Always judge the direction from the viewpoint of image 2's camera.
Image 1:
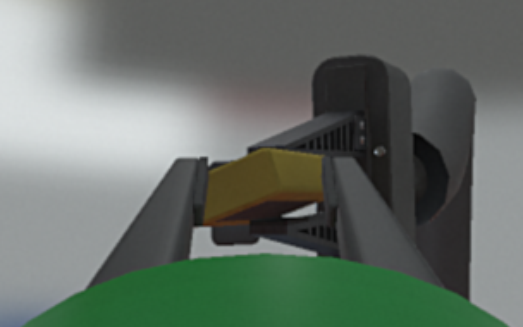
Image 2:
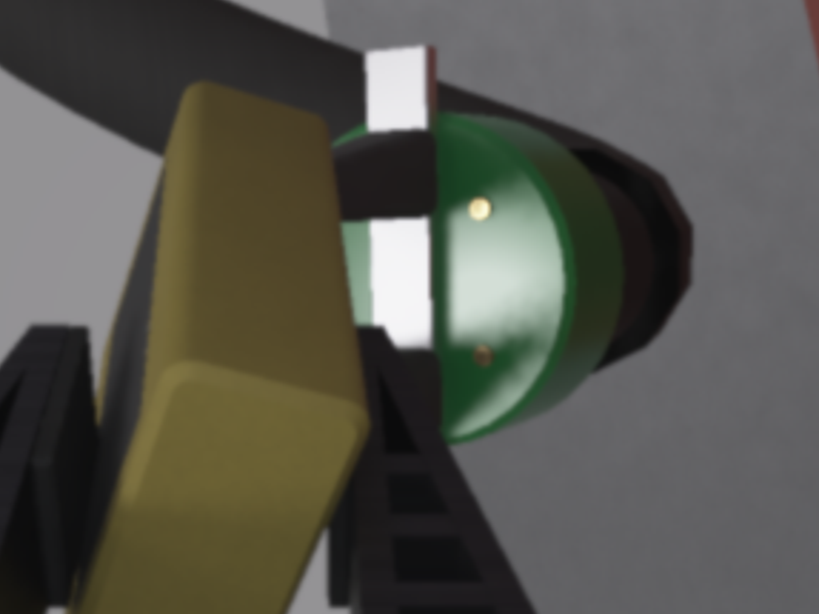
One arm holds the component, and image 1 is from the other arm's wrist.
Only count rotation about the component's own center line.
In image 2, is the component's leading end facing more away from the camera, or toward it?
away
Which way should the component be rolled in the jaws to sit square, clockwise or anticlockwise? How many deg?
anticlockwise, 19°
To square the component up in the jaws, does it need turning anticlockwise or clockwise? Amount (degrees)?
anticlockwise, 19°
